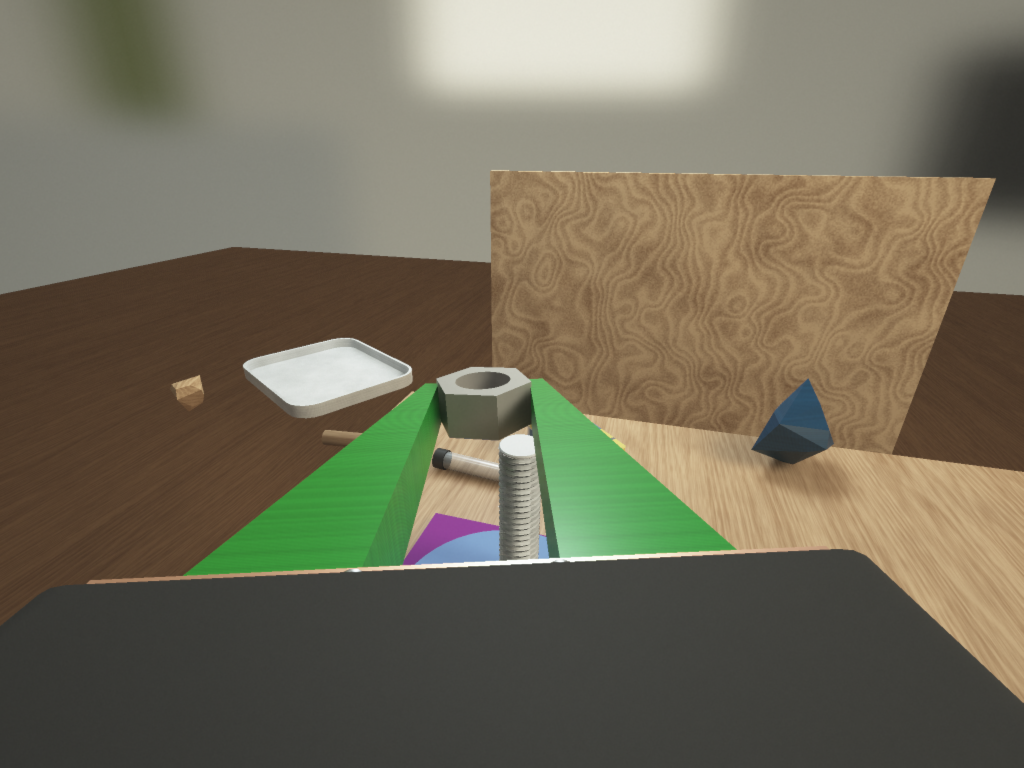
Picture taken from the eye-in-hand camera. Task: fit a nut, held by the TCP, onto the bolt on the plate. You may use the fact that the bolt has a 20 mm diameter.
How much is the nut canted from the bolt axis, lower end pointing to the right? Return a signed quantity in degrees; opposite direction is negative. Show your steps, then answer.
Lower end at (485, 421)
10 mm back along its center line: (484, 397)
If it were straight, that would be at (485, 398)
The difference has a component of 1.2 px to the left
At about 2.65 px/mm, that's 1.2 / 2.65 = 0.5 mm
Its top leans asin(0.5 / 10) = 3° that way, so its lower end points to the right
So: 3
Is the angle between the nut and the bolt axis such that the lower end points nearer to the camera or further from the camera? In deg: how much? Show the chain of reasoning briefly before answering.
Lower end at (485, 421)
10 mm back along its center line: (484, 397)
If it were straight, that would be at (485, 398)
The difference has a component of 1.1 px further from the camera
At about 1.17 px/mm, that's 1.1 / 1.17 = 0.9 mm
Its top leans asin(0.9 / 10) = 5° that way, so its lower end points nearer to the camera
So: 5° nearer
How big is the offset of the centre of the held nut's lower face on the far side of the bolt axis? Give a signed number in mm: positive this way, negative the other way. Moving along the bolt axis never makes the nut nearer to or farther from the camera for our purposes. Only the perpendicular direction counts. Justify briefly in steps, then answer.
Lower end at (485, 421), bolt at (520, 444)
Gap along the axis ≈ 21.7 mm
Pushed straight on, it lands at (486, 469)
Its miss has a component of 24.1 px nearer to the camera
Scale that way ≈ 1.3 px/mm
Offset = 24.1 / 1.3 = 18.5 mm
So: -18.5
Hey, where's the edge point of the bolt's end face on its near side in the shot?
(521, 456)
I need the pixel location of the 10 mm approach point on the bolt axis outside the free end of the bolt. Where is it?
(520, 424)
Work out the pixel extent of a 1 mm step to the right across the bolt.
2.3
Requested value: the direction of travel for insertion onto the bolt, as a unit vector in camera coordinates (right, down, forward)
[-0.01, 0.91, 0.41]
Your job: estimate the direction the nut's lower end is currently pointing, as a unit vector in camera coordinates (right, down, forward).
[0.04, 0.95, 0.32]
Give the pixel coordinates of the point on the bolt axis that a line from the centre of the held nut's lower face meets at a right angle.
(521, 400)
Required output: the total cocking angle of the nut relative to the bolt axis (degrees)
6
